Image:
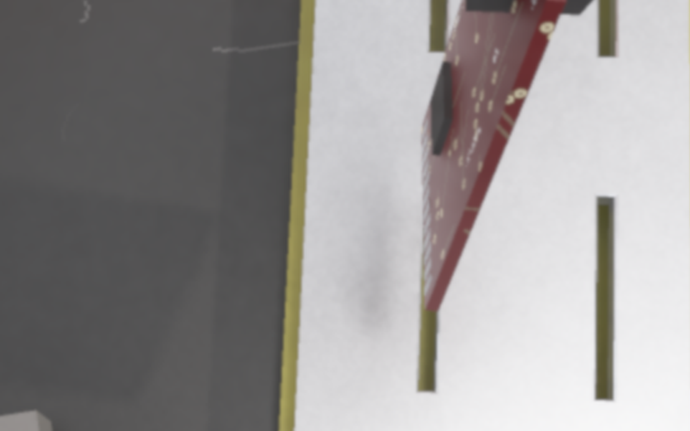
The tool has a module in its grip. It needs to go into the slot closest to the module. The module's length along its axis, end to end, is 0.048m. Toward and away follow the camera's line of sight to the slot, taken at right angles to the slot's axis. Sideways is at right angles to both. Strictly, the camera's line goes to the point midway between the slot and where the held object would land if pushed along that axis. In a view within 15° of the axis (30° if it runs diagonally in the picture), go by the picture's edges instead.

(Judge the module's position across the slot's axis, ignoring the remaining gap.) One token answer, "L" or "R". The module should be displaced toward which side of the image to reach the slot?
R
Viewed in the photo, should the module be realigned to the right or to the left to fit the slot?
Right
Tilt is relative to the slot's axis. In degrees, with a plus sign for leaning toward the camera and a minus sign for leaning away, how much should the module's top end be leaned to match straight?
+20°
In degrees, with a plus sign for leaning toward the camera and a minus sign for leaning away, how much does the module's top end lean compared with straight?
-20°
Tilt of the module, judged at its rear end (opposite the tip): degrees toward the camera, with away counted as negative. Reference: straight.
-20°
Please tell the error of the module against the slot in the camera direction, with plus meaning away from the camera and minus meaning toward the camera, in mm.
+3.7 mm
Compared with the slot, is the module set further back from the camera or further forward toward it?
Further back
